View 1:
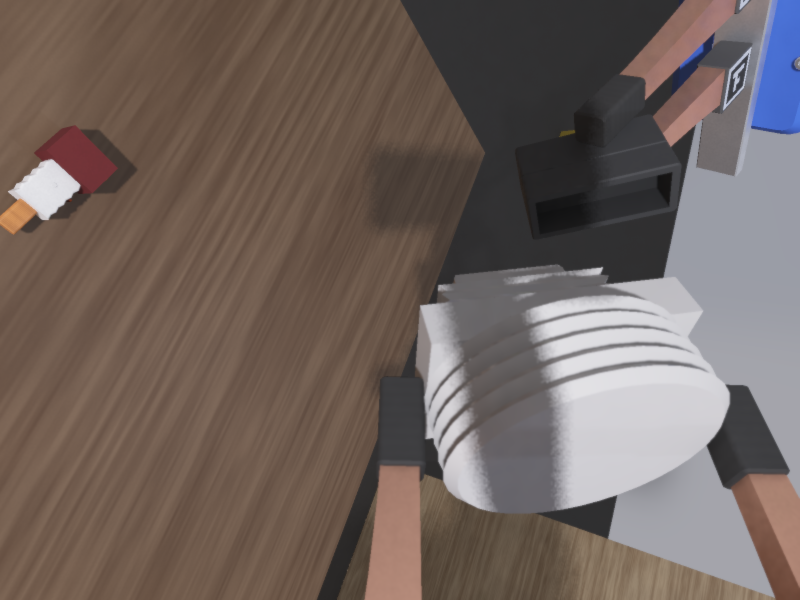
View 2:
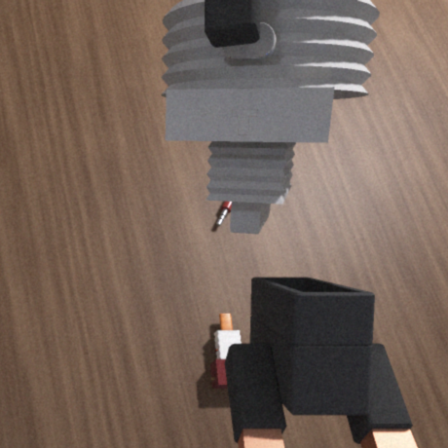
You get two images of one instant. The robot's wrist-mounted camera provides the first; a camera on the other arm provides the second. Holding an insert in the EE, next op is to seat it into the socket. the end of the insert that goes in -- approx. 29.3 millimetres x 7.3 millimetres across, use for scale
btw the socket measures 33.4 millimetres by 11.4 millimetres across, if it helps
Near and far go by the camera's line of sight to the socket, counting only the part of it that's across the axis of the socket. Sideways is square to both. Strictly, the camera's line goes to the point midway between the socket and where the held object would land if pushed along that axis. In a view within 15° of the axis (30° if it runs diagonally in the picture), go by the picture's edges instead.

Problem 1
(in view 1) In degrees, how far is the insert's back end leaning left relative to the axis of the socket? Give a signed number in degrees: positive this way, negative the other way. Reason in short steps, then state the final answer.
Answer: Tip at x=504, y=279
50 mm back along its center line: x=586, y=448
If it were straight, that would be at x=535, y=459
The difference has a component of 51.9 px right
At about 5.15 px/mm, that's 51.9 / 5.15 = 10.1 mm
Its back end leans asin(10.1 / 50) = 12° that way, so its tip points left
=> -12
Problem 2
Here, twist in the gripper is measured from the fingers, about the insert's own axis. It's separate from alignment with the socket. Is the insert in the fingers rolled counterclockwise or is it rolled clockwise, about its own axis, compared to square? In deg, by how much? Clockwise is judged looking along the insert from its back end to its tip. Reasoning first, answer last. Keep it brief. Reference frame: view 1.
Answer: Across its tip, its midline runs from x=454, y=285 to x=554, y=274
Square in the fingers, that would run from x=454, y=284 to x=554, y=274
So it's rolled about 0°
=> 0°
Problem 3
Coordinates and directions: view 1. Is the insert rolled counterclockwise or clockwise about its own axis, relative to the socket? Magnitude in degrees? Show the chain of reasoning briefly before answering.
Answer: Across its tip, its midline runs from x=454, y=285 to x=554, y=274
Matched to the socket, that would run from x=455, y=297 to x=555, y=261
So it's rolled about 19° clockwise
=> 19° clockwise
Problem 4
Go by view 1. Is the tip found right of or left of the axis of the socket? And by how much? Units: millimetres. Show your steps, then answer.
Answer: Tip at x=504, y=279, socket at x=602, y=205
Gap along the axis ≈ 14.0 mm
Pushed straight in, it lands at x=498, y=243
Its miss has a component of 109.9 px left
Scale that way ≈ 3.86 px/mm
Offset = 109.9 / 3.86 = 28.5 mm
=> 28.5 mm left
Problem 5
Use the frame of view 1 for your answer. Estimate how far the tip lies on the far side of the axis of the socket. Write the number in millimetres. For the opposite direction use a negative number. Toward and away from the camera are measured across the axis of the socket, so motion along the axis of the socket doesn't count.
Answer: 3.1
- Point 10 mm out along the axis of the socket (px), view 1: x=612, y=230
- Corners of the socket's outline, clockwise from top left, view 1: x=535, y=203, x=672, y=171, x=669, y=207, x=539, y=234
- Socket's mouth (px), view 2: x=303, y=283
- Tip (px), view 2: x=251, y=224
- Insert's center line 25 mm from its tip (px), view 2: x=258, y=129
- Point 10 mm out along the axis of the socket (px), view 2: x=305, y=239
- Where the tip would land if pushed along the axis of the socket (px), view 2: x=249, y=274
